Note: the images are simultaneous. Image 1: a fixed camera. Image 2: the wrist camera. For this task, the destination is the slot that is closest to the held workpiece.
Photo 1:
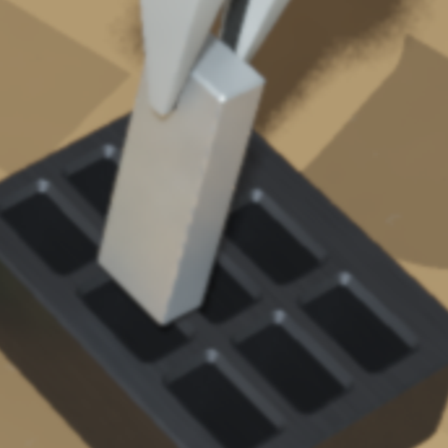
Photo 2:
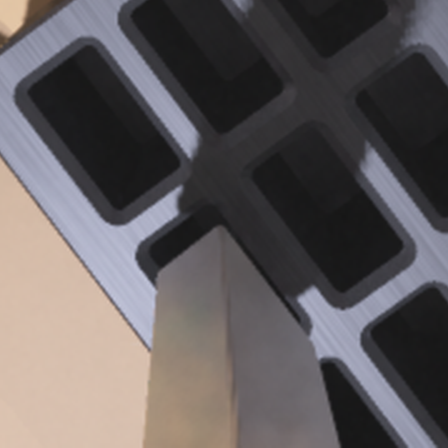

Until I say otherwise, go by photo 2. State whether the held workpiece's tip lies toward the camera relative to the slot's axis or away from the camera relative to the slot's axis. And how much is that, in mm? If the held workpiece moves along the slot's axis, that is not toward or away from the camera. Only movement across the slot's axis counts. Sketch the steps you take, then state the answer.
Photo 2: tip at (236, 309), slot at (223, 291)
Photo 1: tip at (148, 283), slot at (135, 312)
Let g be the gap along the axis, d the offset away from photo 2's camera, and s the offset to the right in photo 2
s ≈ 2.2 mm
In photo 2 it looks 2.6 mm out along the axis: 0.45 g + 0.89 d - 0.01 s = 2.6
In photo 1 it looks 7.7 mm out along the axis: 0.63 g - 0.77 d + 0.09 s = 7.7
Solving: g = 9.6 mm, d = -1.9 mm
So: toward, 1.9 mm
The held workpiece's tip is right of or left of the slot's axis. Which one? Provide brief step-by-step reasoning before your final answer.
Tip at (236, 309), slot at (223, 291)
Gap along the axis ≈ 9.5 mm
Pushed straight in, it lands at (237, 281)
Its miss has a component of 12.8 px right
Scale that way ≈ 5.84 px/mm
Offset = 12.8 / 5.84 = 2.2 mm
So: right
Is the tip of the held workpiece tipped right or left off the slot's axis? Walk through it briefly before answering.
Tip at (236, 309)
30 mm back along its center line: (245, 412)
If it were straight, that would be at (230, 426)
The difference has a component of 14.2 px right
At about 7.62 px/mm, that's 14.2 / 7.62 = 1.9 mm
Its back end leans asin(1.9 / 30) = 4° that way, so its tip points left
So: left
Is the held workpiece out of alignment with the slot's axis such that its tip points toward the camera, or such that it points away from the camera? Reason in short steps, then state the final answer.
Tip at (236, 309)
30 mm back along its center line: (245, 412)
If it were straight, that would be at (230, 426)
The difference has a component of 14.1 px toward the camera
At about 7.41 px/mm, that's 14.1 / 7.41 = 1.9 mm
Its back end leans asin(1.9 / 30) = 4° that way, so its tip points away from the camera
So: away
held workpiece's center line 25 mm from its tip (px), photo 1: (166, 214)
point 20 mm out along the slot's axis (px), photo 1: (144, 262)
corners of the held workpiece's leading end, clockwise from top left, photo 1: (100, 263), (135, 245), (196, 305), (161, 323)
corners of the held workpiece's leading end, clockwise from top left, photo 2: (162, 273), (219, 228), (309, 345), (252, 390)
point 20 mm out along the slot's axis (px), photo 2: (219, 356)
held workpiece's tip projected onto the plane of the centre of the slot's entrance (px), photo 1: (144, 307)
